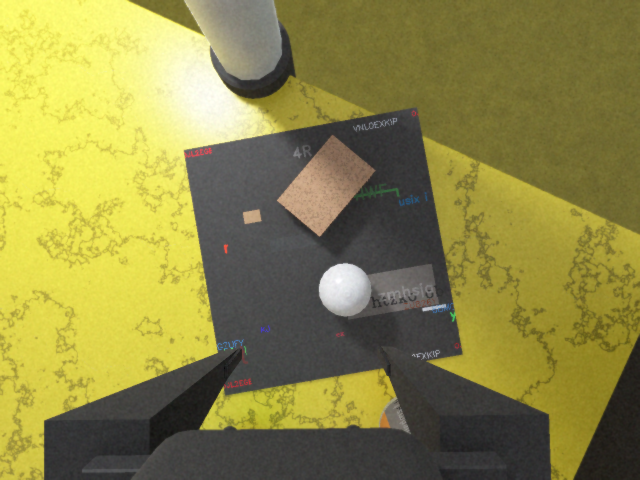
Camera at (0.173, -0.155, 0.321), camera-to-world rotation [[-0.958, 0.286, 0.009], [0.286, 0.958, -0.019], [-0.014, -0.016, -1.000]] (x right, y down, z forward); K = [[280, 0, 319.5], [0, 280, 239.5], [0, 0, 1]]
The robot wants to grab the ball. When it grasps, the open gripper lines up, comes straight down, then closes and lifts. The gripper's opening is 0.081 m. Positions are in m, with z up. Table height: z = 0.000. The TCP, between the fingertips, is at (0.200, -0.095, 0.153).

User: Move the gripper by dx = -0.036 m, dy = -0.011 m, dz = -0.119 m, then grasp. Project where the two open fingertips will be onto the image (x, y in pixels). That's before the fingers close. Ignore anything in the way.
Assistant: (306, 287) and (385, 286)

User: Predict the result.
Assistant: It's held firmly, and lifts cleanly.
